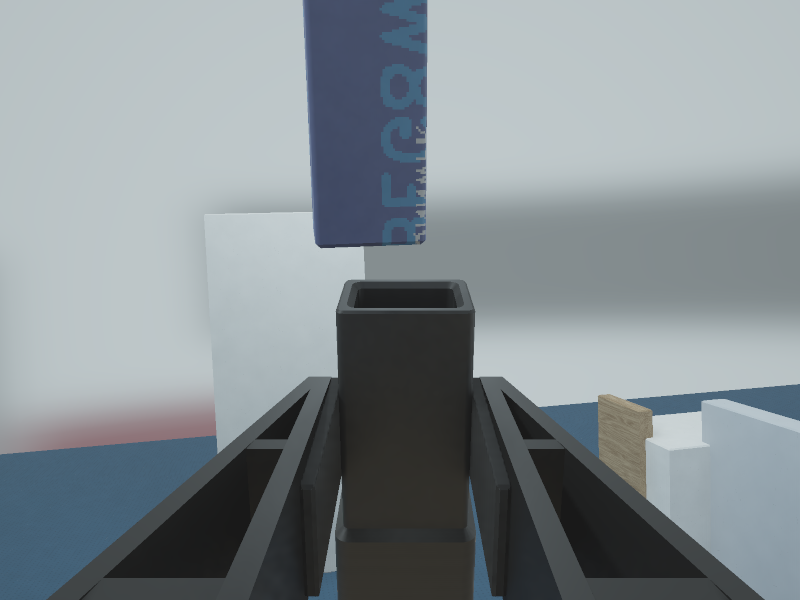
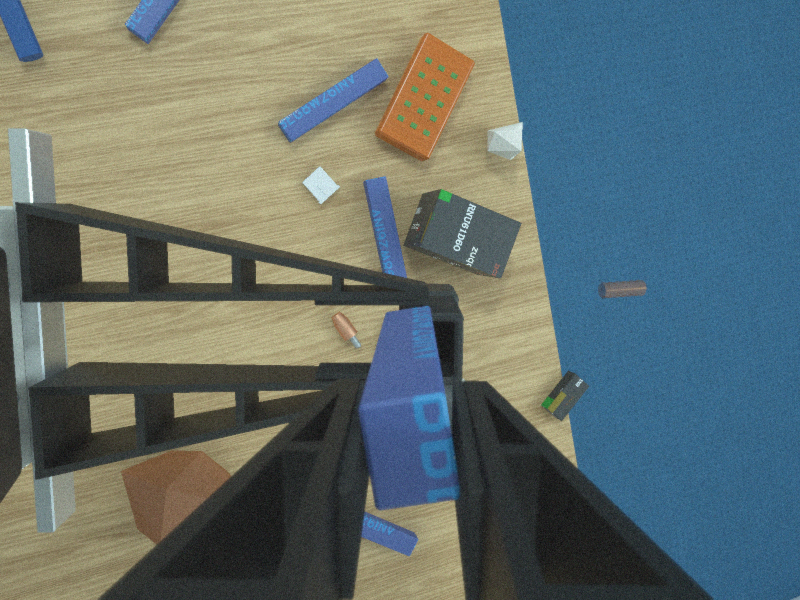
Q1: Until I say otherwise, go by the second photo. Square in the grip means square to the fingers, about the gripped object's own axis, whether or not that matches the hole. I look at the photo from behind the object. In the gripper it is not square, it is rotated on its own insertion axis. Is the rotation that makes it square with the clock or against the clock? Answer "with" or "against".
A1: with
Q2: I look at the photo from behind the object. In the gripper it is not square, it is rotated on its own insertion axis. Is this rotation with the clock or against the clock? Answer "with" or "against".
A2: against
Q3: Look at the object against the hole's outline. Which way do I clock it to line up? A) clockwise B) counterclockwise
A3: A
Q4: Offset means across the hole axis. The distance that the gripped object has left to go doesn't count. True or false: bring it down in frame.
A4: True
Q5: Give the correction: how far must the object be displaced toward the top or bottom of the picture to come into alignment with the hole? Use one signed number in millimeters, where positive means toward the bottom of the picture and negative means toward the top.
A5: +6 mm
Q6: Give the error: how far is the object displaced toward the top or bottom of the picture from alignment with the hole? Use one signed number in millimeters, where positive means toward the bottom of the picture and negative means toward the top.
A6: -6 mm
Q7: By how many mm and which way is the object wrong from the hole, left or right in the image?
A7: 6 mm left
